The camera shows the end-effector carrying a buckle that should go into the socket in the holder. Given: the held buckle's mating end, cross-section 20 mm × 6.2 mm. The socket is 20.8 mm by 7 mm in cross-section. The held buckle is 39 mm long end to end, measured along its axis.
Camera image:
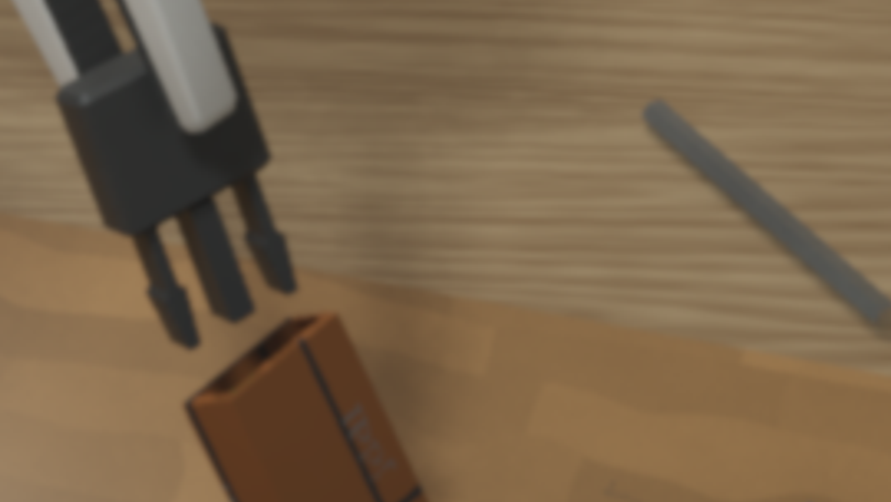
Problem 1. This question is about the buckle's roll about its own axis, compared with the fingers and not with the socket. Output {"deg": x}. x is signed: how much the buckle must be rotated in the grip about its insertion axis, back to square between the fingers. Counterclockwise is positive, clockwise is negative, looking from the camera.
{"deg": 18.3}

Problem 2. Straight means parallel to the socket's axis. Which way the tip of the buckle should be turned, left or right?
It should be turned to the right.

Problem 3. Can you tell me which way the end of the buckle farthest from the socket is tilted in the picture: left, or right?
Right

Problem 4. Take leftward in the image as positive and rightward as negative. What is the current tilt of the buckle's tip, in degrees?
5.1°

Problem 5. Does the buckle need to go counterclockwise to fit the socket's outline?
Yes

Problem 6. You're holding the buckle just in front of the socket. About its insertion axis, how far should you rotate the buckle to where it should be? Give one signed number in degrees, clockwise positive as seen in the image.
-19.7°

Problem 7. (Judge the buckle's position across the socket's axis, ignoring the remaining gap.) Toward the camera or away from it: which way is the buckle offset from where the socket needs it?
Toward

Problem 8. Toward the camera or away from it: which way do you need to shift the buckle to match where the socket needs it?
Away

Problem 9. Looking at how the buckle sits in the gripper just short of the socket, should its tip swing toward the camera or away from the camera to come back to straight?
Its tip should swing 7.4° toward the camera.
